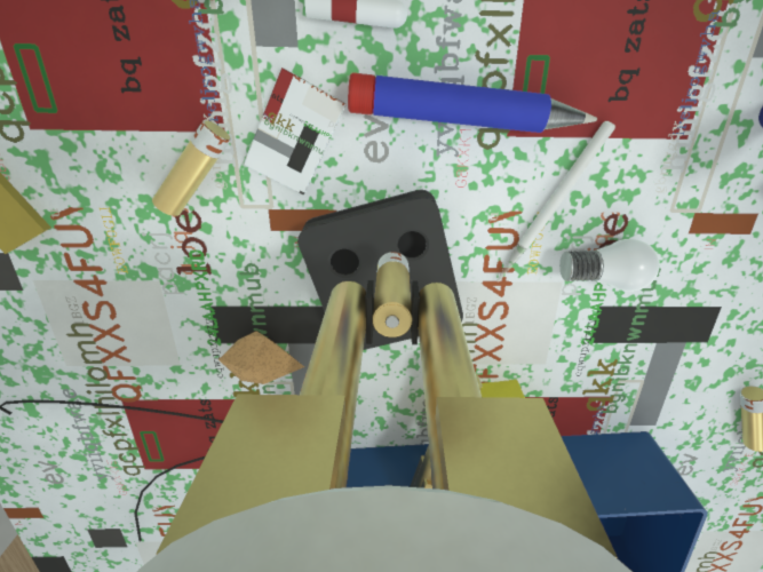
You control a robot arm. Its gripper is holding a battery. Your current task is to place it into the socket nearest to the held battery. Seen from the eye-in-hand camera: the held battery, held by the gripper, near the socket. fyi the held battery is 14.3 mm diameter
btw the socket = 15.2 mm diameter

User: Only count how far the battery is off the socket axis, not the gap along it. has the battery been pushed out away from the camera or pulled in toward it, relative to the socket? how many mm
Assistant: pulled in toward the camera, 1.8 mm

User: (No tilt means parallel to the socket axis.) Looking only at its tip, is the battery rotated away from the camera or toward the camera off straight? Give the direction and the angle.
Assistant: Away from the camera, 1.8°

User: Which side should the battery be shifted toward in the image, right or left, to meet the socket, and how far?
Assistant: Right, 10.3 mm

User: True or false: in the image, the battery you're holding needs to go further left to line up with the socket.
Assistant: False

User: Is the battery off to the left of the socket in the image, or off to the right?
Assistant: It's off to the left.
